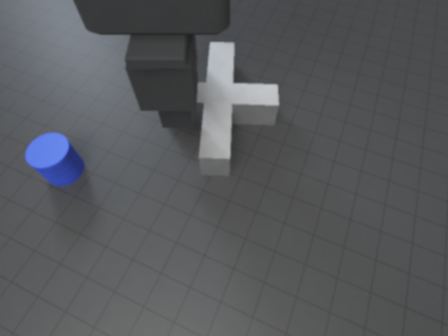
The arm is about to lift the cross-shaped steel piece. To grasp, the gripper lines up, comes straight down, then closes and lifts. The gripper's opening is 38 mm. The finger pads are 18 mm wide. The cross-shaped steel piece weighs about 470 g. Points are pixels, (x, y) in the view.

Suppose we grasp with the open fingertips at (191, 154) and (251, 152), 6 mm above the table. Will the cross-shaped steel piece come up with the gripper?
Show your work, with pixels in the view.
Way in: clear.
The fingers overlap it by 16 mm from their tips.
Width at the pads: 17 mm
Once gripped, the pads press on it head-on.
Weight: about 470 g
Center of mass: (219, 103), 37 mm horizontally from the middle of where it's gripped
The pads can hold that.
Answer: Yes.
